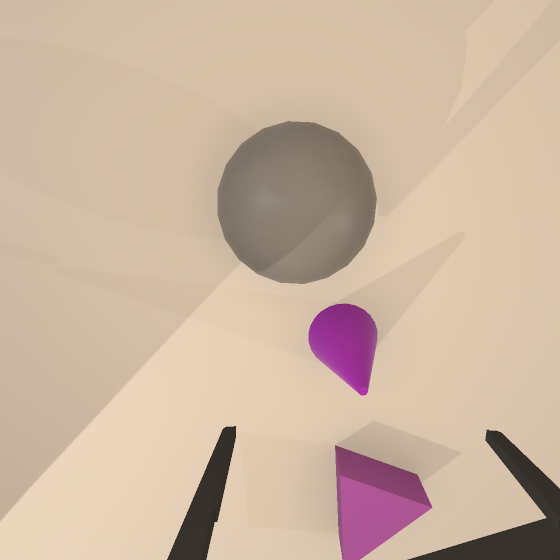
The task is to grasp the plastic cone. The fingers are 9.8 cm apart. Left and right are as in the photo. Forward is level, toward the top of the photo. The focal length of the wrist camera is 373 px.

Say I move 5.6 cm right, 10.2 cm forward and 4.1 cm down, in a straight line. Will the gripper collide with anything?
Yes
